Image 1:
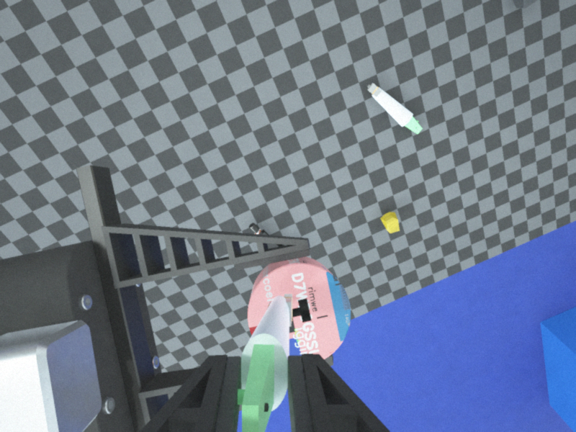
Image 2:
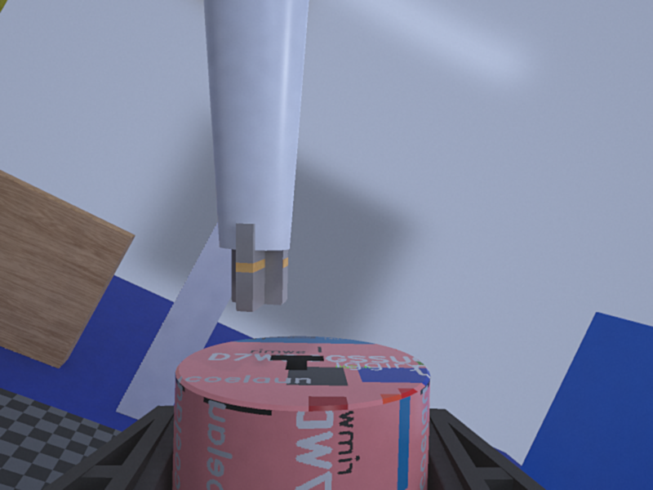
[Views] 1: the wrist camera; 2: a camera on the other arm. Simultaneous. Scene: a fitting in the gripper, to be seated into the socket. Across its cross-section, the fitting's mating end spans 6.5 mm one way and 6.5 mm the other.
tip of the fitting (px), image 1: (281, 304)
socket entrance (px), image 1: (298, 311)
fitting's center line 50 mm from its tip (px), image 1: (261, 381)
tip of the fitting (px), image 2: (253, 305)
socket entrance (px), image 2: (296, 362)
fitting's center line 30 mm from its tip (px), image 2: (255, 45)
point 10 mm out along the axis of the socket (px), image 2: (298, 285)
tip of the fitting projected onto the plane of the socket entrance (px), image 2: (252, 371)
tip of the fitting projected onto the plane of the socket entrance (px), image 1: (280, 298)

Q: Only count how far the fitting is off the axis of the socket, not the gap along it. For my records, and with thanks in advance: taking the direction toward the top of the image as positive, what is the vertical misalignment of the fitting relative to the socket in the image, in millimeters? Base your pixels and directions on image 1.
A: +4.2 mm

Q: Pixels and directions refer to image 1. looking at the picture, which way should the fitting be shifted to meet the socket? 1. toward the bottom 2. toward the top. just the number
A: 1

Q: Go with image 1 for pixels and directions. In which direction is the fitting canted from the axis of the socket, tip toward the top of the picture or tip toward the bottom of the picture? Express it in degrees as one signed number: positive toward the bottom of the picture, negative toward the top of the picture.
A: -1

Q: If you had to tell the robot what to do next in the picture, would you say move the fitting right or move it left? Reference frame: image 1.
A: I'd say move it right.

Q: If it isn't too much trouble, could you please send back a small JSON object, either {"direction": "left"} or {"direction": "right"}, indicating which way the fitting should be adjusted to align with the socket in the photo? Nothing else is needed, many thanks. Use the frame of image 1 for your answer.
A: {"direction": "right"}

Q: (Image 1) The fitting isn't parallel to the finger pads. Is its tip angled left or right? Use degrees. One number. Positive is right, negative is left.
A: 6

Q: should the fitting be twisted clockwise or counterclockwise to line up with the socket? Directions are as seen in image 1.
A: counterclockwise

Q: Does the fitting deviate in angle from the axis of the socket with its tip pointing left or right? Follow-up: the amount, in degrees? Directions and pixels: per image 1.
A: right, 5 degrees

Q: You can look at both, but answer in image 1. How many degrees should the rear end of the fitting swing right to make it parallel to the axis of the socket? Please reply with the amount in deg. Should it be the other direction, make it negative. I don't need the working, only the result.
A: 5

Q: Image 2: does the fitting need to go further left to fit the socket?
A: no
